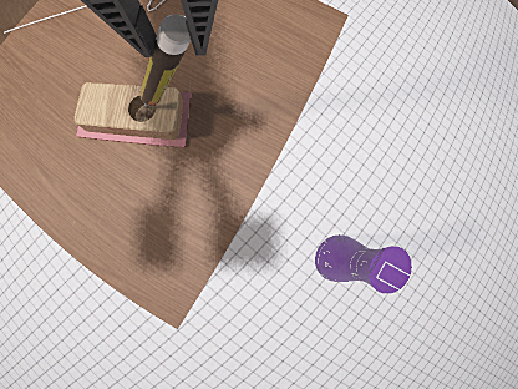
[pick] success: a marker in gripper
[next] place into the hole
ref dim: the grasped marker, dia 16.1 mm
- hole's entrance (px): (142, 108)
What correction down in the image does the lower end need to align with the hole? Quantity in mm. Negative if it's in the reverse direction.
-0.2
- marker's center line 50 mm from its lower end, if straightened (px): (128, 78)
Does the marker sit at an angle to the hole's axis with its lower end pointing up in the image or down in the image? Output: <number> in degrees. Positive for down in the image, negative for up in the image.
-3.2
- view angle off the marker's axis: 17.9°
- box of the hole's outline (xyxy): [128, 94, 156, 122]
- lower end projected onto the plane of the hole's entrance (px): (147, 108)
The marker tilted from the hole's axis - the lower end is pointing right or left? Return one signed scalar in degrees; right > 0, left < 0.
-20.8
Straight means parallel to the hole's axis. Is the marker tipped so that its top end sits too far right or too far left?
right
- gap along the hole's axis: 4.6 mm
